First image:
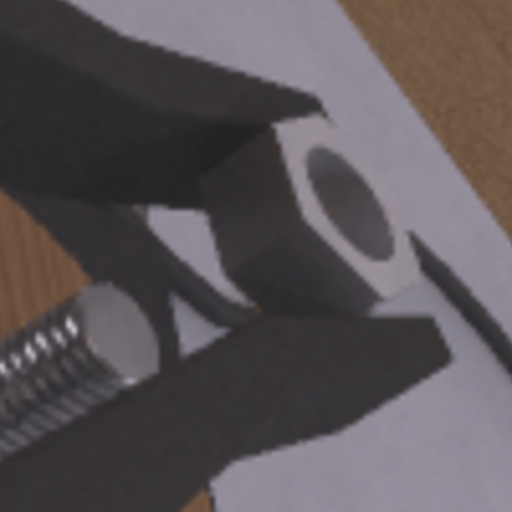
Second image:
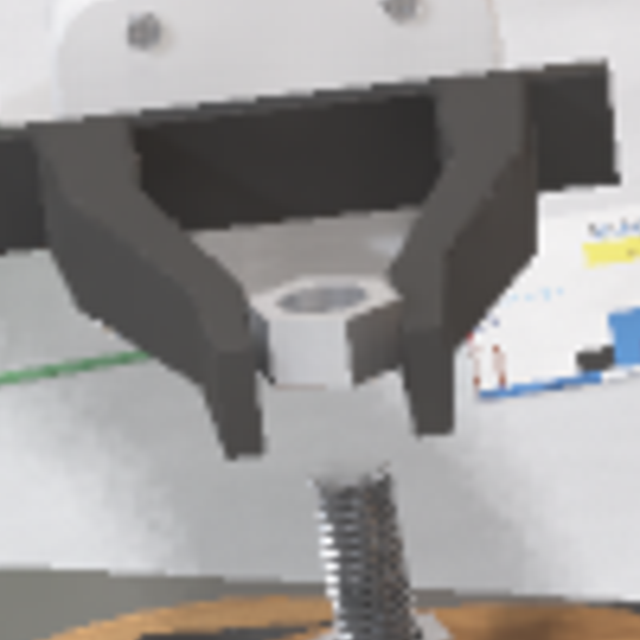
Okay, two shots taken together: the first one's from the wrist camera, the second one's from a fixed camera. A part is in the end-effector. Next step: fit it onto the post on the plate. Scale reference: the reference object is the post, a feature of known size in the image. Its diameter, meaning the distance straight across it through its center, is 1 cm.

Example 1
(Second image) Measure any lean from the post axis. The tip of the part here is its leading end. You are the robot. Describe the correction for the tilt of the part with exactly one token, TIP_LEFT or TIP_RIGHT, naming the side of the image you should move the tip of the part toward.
TIP_RIGHT
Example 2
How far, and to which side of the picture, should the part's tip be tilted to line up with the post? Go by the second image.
3° to the right
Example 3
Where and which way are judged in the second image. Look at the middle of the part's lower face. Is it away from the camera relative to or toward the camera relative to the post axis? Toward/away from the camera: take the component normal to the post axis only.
Toward
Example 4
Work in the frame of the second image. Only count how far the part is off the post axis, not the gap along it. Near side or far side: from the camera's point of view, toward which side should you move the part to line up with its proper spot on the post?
Far side
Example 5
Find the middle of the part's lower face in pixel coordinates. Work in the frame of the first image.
(271, 258)
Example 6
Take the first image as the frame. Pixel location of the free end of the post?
(121, 332)
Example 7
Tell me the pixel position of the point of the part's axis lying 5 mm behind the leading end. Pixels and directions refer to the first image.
(317, 226)
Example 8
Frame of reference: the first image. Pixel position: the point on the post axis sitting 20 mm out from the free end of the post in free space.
(307, 218)
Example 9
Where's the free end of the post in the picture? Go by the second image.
(348, 468)
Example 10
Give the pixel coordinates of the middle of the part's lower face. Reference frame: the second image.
(330, 367)
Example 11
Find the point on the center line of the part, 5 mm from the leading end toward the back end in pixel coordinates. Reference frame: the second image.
(326, 327)
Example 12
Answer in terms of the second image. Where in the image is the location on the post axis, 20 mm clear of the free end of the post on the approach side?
(322, 309)
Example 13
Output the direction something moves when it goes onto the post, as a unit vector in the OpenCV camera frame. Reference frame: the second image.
[0.12, 0.95, 0.30]
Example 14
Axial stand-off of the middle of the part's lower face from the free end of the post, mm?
13.9 mm
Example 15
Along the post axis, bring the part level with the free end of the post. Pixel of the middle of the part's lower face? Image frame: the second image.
(349, 477)
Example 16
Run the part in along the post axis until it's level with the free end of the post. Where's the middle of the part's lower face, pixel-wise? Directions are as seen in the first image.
(146, 333)
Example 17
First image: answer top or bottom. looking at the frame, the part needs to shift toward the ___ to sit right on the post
top
